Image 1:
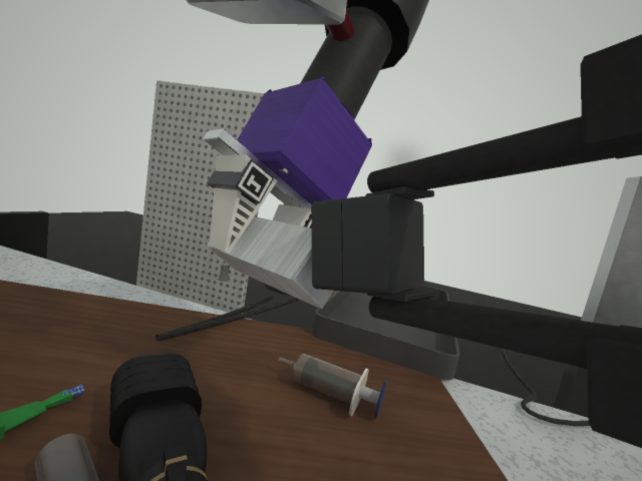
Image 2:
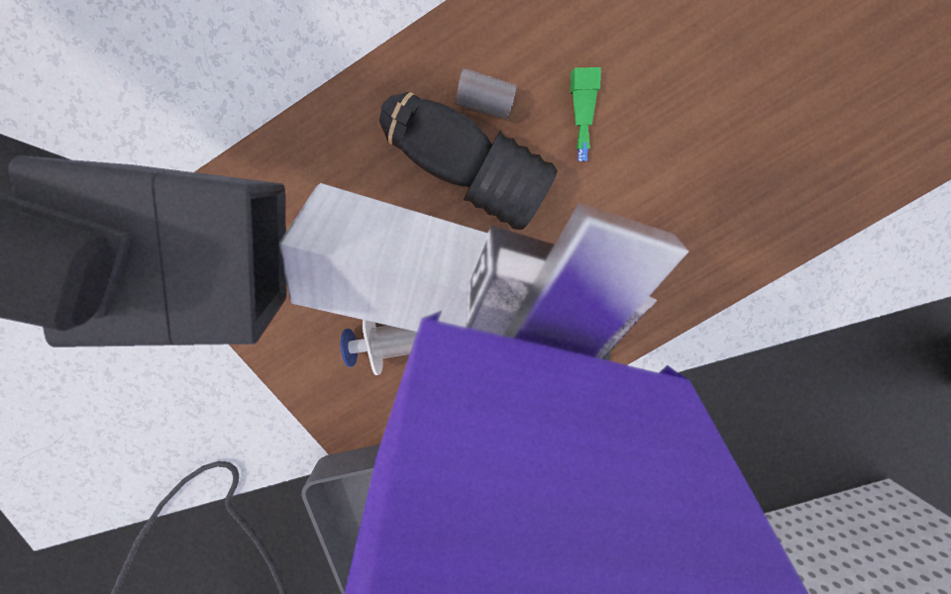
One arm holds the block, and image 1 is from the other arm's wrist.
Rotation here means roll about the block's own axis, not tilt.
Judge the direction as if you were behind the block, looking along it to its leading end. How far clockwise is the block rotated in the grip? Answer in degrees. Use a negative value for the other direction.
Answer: -11
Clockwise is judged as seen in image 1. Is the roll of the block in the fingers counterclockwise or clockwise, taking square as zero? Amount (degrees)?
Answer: 11 degrees clockwise
